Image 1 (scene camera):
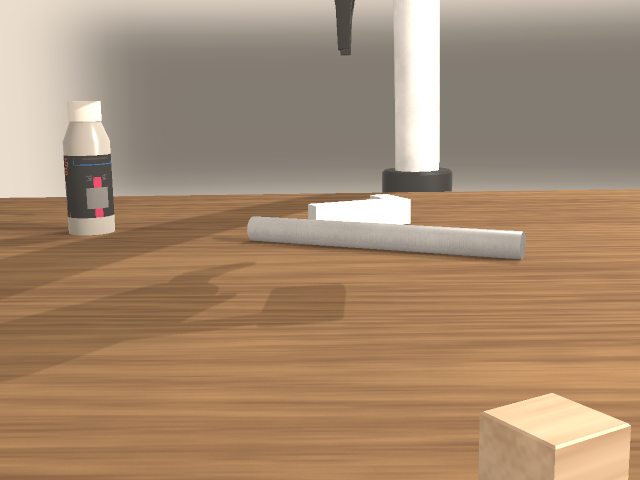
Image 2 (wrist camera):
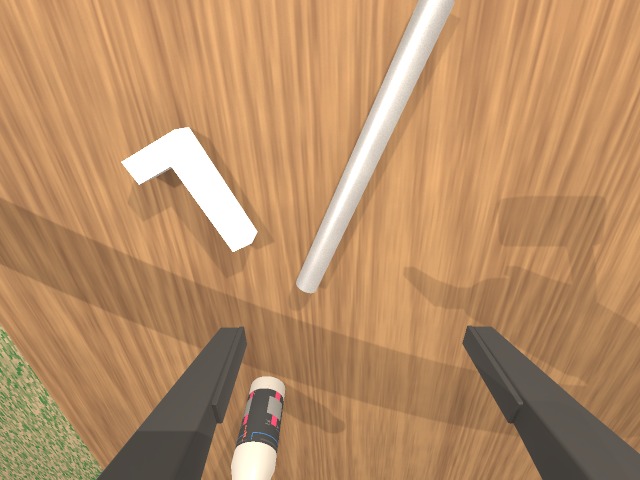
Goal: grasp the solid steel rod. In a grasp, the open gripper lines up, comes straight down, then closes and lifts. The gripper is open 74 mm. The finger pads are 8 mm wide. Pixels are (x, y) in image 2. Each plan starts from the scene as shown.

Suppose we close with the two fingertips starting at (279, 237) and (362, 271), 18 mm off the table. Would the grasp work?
No.

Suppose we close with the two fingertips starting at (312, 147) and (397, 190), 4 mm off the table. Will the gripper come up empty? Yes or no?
No

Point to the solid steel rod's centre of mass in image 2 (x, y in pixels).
(358, 172)

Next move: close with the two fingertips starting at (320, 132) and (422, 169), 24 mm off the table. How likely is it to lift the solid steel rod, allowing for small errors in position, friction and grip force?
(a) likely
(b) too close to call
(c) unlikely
c

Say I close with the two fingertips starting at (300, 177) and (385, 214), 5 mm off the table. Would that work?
Yes

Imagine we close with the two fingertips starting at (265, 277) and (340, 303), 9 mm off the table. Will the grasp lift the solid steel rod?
No.

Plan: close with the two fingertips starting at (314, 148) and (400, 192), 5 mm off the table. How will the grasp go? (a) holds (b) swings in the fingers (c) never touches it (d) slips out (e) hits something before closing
a
